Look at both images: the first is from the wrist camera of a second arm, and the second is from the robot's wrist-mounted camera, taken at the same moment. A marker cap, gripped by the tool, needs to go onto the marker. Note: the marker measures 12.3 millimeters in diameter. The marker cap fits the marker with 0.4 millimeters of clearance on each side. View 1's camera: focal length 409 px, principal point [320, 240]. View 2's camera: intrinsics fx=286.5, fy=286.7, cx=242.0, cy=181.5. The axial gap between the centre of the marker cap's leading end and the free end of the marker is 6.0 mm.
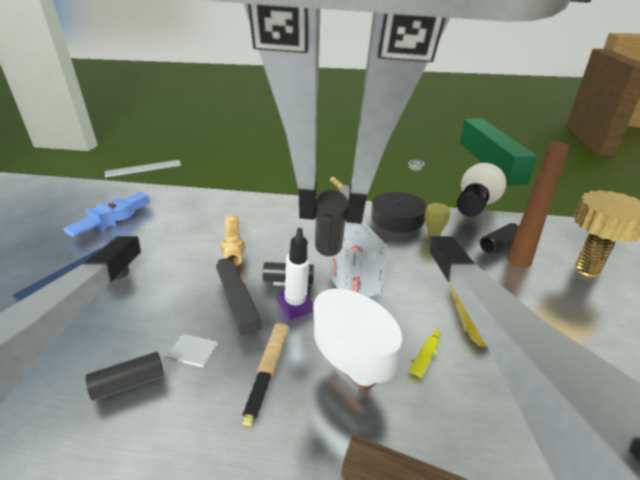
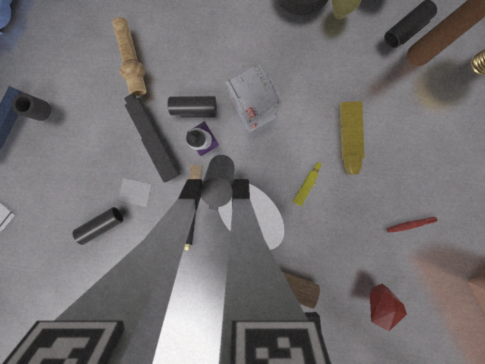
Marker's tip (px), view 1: [299, 229]
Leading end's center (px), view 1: [328, 244]
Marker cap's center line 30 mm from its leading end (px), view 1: [331, 213]
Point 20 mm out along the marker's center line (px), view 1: [301, 203]
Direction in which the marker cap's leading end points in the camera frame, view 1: [-0.02, 0.55, 0.83]
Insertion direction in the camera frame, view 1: [-0.08, 0.74, 0.67]
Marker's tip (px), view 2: [192, 138]
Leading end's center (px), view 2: [221, 166]
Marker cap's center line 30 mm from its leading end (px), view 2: [217, 185]
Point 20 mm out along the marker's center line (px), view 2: [187, 137]
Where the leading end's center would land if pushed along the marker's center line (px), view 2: [222, 166]
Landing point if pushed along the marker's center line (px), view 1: [327, 252]
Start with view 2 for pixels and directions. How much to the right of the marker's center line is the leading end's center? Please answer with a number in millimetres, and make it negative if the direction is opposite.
18.5
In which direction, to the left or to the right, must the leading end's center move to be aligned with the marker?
Left
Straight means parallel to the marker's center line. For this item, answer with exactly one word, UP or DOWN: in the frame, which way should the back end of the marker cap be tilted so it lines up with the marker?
UP
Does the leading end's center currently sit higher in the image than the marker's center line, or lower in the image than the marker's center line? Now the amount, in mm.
Lower, 17.6 mm
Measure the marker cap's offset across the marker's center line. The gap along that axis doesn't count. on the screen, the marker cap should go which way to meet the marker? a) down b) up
b
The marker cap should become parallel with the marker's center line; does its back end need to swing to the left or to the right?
Right
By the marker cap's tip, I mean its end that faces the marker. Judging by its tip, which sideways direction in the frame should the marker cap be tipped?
Left
